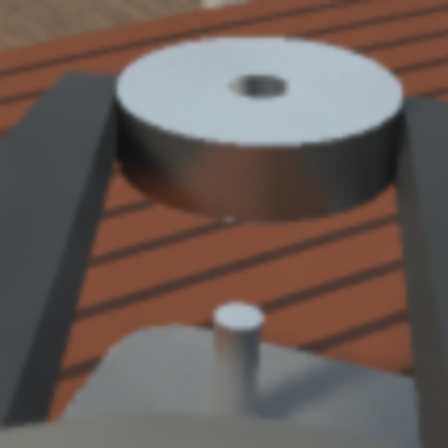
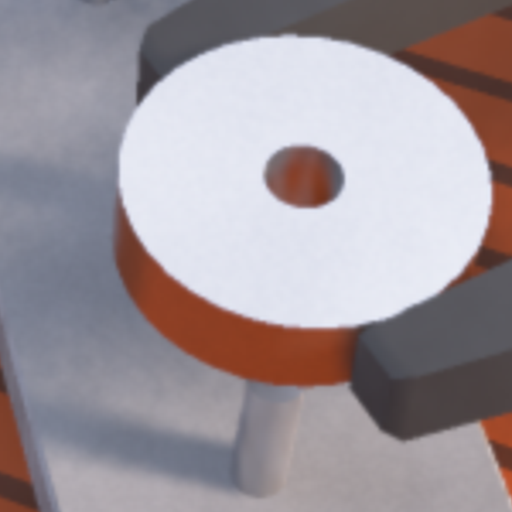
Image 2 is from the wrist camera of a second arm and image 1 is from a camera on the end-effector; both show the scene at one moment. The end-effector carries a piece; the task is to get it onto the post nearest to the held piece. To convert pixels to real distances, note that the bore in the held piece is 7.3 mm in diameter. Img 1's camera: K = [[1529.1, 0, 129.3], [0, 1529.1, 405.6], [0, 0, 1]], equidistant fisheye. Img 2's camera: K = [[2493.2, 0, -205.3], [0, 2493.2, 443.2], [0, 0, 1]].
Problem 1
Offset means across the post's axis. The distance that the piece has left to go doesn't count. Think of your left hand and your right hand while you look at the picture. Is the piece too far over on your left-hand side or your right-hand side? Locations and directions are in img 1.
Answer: It's too far over on the right-hand side.
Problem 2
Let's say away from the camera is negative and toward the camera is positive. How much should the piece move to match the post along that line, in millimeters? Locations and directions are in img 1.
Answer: +0.8 mm
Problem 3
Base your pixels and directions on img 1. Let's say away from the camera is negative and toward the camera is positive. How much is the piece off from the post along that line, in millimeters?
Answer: -0.8 mm
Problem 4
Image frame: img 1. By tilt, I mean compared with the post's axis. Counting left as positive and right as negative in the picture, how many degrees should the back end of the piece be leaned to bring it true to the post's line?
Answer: -3°
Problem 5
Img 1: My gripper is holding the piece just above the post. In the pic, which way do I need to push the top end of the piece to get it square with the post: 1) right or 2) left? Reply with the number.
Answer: 1
